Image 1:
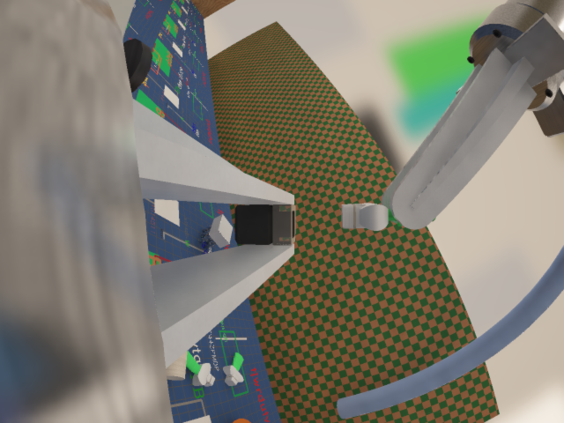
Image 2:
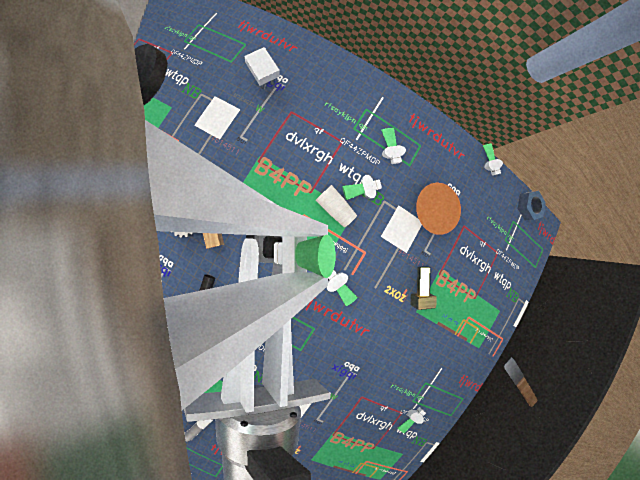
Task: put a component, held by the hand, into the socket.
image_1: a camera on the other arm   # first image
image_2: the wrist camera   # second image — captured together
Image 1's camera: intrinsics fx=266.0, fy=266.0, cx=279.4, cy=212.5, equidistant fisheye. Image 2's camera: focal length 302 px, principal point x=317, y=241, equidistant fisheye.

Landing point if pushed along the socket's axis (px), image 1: x=292, y=216
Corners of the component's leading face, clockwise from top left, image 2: x=273, y=242, x=292, y=242, x=292, y=262, x=274, y=263
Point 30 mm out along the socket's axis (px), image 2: x=296, y=246
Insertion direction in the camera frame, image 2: [-0.51, 0.02, 0.86]
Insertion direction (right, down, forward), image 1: [-0.99, 0.00, 0.16]

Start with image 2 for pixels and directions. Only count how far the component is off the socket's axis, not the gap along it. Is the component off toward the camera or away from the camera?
toward the camera

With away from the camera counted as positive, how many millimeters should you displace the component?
3.9 mm

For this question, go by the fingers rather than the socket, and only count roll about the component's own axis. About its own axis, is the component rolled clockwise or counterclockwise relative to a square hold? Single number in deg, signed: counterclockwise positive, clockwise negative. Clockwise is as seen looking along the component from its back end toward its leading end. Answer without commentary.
0
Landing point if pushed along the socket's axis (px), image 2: x=266, y=252

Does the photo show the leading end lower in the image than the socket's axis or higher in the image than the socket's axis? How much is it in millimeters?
Lower, 3.0 mm
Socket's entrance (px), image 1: x=293, y=224
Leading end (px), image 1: x=342, y=216

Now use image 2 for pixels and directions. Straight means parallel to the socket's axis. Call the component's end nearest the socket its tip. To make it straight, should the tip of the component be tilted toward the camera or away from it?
The tip should be tilted 2° toward the camera.
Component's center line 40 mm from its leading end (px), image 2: x=323, y=256
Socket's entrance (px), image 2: x=273, y=247
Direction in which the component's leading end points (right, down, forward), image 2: [-0.49, 0.00, 0.87]
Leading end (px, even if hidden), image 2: x=283, y=252

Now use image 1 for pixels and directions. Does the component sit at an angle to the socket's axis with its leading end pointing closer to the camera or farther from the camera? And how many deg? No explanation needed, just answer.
Farther, 1°
